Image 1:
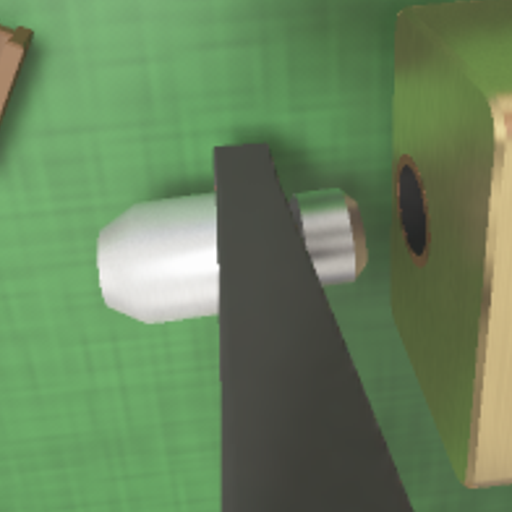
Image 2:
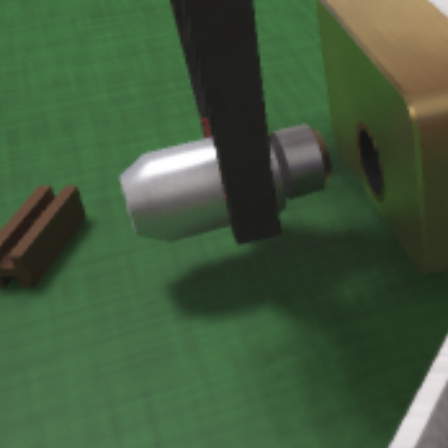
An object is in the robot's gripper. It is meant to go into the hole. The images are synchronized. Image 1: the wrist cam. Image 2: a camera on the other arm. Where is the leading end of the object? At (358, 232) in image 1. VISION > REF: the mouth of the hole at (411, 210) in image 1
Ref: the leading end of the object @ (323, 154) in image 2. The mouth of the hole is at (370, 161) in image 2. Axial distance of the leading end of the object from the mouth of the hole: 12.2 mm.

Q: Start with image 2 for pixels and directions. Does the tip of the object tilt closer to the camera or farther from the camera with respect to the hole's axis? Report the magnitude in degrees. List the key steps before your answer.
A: If it were straight, the object would be seen about 79° from end-on
It's seen about 77° from end-on
Its tail end leans 79 - 77 = 2° closer to the camera, so its tip points farther from the camera
So: Farther, 2 deg
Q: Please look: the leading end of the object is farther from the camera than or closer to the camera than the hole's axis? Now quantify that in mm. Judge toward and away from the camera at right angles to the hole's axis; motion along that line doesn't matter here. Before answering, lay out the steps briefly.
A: Image 2: tip at (323, 154), hole at (370, 161)
Image 1: tip at (358, 232), hole at (411, 210)
Let g be the gap along the axis, d the offset away from image 2's camera, and s the offset downward in image 2
s ≈ -4.8 mm
In image 2 it looks 11.2 mm out along the axis: 0.97 g + 0.23 d = 11.2
In image 1 it looks 3.2 mm across the axis (down is positive): -1.0 d - 0.06 s = 3.2
Solving: g = 12.2 mm, d = -2.9 mm
So: Closer, 2.9 mm
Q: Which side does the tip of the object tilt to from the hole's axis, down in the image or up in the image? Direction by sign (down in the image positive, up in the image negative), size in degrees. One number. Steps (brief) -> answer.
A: Tip at (323, 154)
30 mm back along its center line: (207, 185)
If it were straight, that would be at (206, 182)
The difference has a component of 2.4 px down in the image
At about 3.98 px/mm, that's 2.4 / 3.98 = 0.6 mm
Its tail end leans asin(0.6 / 30) = 1° that way, so its tip points up in the image
So: -1
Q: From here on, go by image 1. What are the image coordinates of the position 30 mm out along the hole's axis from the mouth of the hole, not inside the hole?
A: (264, 225)
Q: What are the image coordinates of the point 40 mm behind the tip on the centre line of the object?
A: (153, 260)
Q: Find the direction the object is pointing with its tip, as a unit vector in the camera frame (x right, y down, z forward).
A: [0.99, -0.13, 0.03]
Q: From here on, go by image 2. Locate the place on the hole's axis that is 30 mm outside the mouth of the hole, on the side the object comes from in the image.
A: (259, 189)
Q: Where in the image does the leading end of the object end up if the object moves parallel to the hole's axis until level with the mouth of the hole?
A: (368, 143)
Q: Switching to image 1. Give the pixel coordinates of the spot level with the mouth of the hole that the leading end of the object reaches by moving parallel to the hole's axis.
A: (420, 226)
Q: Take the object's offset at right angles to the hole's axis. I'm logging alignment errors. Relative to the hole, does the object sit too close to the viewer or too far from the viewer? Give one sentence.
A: It sits too close to the viewer.
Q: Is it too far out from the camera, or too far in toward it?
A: Too far in toward the camera, 4.6 mm.
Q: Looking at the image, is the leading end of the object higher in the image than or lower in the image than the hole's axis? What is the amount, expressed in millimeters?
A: Lower, 3.3 mm
